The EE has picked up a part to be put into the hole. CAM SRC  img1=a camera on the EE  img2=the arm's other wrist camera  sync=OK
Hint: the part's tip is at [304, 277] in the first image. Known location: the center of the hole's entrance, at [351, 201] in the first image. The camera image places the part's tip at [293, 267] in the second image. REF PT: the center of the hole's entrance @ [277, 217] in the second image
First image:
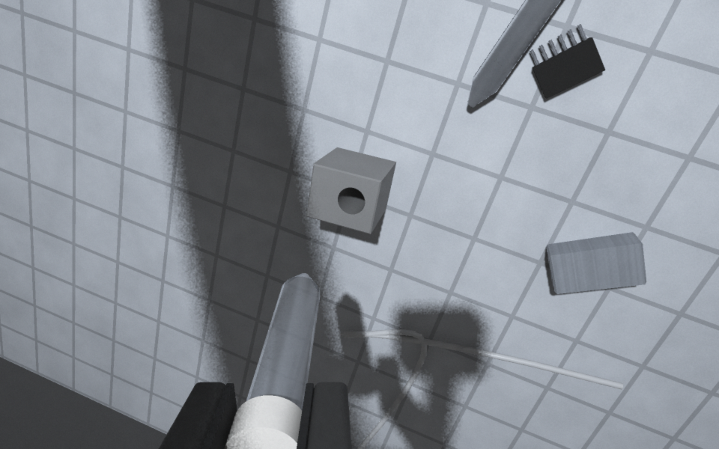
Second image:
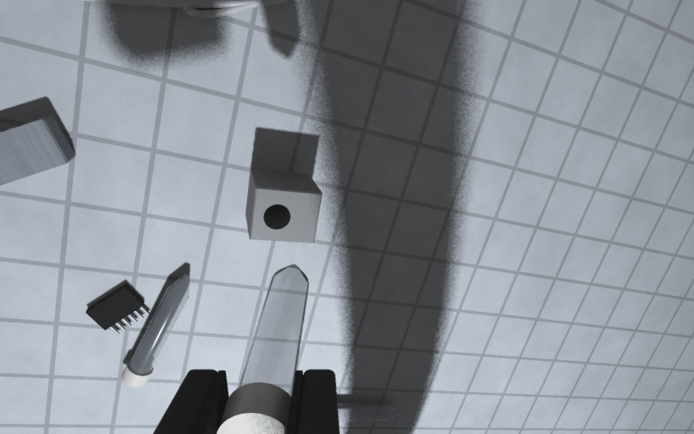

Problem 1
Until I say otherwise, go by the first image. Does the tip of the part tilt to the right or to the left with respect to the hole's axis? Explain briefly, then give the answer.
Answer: Tip at [304, 277]
50 mm back along its center line: [287, 351]
If it were straight, that would be at [248, 348]
The difference has a component of 37.6 px to the right
At about 2.9 px/mm, that's 37.6 / 2.9 = 13.0 mm
Its back end leans asin(13.0 / 50) = 15° that way, so its tip points to the left
Answer: Left
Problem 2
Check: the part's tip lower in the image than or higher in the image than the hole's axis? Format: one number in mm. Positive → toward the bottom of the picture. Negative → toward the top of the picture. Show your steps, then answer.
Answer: Tip at [304, 277], hole at [351, 201]
Gap along the axis ≈ 81.5 mm
Pushed straight in, it lands at [355, 212]
Its miss has a component of 11.0 px toward the bottom of the picture
Scale that way ≈ 1.62 px/mm
Offset = 11.0 / 1.62 = 6.8 mm
Answer: 6.8
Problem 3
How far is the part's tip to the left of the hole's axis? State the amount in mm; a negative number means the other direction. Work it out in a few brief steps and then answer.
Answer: Tip at [304, 277], hole at [351, 201]
Gap along the axis ≈ 81.5 mm
Pushed straight in, it lands at [355, 212]
Its miss has a component of 3.8 px to the right
Scale that way ≈ 1.67 px/mm
Offset = 3.8 / 1.67 = 2.3 mm
Answer: -2.3
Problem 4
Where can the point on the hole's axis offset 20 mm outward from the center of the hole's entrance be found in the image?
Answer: [341, 212]
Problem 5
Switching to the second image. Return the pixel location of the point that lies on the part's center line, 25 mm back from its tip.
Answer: [286, 298]
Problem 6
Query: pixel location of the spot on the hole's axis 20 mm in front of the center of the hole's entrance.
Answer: [281, 229]
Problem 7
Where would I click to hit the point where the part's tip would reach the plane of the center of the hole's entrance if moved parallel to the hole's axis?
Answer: [272, 206]
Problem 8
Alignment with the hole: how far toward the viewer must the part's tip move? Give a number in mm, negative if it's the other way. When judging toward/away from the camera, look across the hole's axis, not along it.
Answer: -7.1
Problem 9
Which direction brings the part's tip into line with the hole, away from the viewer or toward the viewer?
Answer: Away
